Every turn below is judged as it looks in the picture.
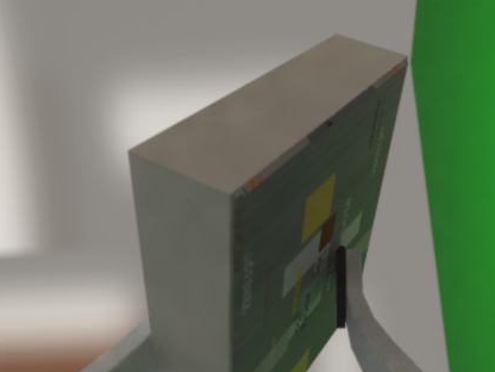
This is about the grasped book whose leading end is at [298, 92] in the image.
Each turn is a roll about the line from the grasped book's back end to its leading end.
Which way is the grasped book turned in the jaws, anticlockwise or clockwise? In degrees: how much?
28° clockwise

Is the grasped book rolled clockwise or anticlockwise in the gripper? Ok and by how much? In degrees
28° clockwise
